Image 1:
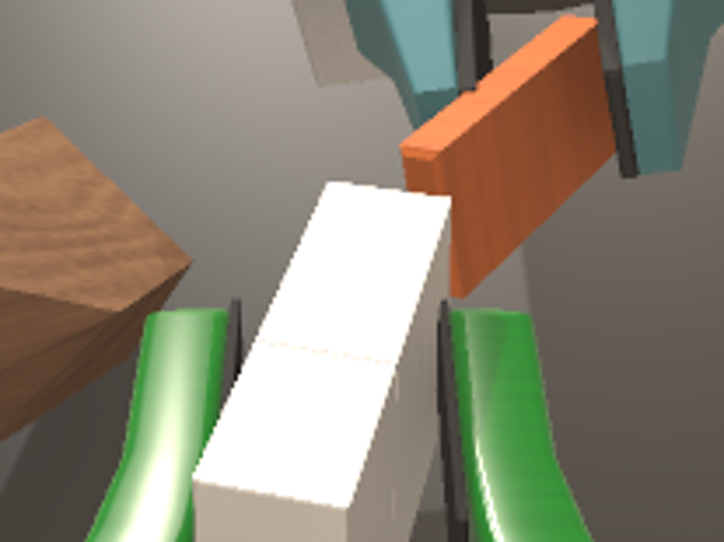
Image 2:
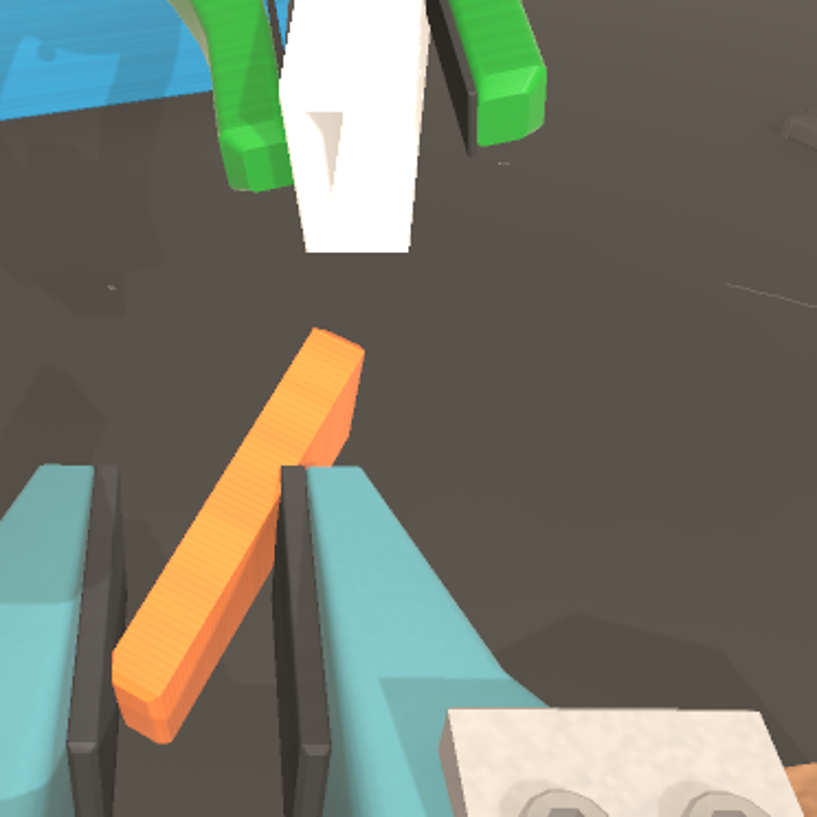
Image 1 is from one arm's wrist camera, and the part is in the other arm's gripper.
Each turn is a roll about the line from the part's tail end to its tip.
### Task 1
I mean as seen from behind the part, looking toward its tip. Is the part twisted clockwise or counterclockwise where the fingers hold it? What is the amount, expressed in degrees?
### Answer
counterclockwise, 2.1 degrees
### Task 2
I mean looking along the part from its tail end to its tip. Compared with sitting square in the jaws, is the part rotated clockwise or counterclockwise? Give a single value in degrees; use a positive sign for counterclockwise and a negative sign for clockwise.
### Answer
2.1
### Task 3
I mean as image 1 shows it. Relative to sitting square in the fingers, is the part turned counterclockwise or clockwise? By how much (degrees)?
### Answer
clockwise, 2.1 degrees
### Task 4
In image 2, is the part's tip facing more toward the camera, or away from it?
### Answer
away
